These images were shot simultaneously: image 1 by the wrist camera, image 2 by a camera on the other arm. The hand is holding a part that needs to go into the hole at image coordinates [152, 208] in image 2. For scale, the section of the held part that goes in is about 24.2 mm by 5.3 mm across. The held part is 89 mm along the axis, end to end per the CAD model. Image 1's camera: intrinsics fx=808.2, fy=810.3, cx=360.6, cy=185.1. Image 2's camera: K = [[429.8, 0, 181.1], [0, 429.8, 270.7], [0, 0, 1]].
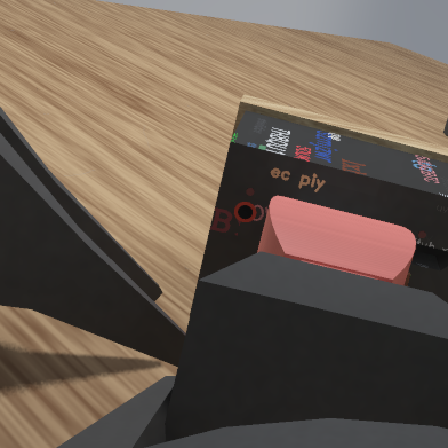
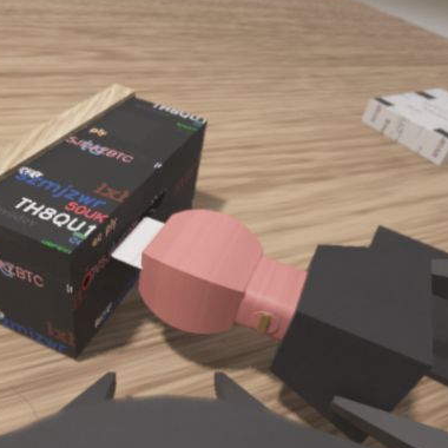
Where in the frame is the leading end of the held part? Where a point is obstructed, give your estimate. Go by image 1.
[329, 229]
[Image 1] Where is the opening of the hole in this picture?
[415, 254]
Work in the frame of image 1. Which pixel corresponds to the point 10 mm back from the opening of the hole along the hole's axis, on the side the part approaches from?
[419, 269]
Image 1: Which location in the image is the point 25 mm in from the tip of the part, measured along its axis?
[329, 268]
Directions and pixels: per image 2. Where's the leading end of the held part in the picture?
[128, 241]
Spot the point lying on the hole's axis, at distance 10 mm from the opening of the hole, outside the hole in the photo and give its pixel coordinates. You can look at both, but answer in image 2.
[175, 217]
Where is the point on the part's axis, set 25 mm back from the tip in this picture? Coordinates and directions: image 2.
[195, 267]
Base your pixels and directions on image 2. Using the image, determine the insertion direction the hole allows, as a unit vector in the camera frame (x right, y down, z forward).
[-0.91, -0.36, 0.21]
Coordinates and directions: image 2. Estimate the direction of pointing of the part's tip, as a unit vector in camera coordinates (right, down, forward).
[-0.91, -0.36, 0.21]
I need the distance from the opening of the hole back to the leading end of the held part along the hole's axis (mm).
2.6
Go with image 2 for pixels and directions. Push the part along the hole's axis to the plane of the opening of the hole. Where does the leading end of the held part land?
[121, 238]
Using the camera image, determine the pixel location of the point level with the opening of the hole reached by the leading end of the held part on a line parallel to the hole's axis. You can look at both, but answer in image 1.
[329, 225]
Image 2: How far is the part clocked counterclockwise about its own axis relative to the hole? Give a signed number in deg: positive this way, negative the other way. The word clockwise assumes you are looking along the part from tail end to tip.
0
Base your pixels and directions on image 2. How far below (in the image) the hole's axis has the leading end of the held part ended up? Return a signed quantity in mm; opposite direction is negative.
13.8
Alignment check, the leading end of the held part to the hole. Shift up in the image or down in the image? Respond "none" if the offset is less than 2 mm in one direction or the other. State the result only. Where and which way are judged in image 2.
up
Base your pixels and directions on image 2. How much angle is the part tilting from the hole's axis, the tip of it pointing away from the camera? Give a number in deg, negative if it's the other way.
0
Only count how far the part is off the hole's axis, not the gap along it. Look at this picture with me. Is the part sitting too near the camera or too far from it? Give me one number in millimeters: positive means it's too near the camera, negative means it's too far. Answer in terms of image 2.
+19.3 mm
